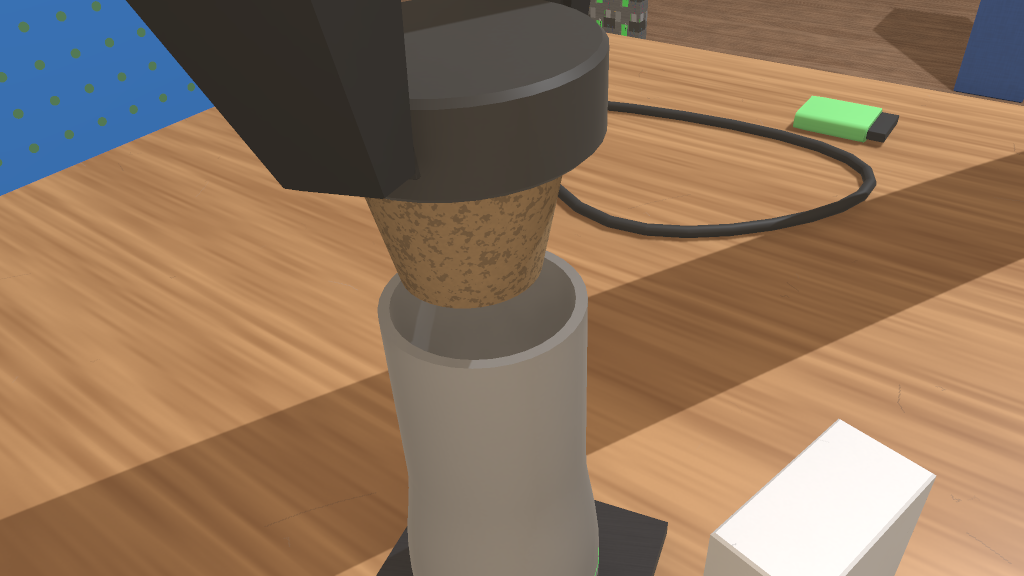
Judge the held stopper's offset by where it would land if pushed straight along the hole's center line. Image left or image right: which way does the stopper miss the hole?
Image left
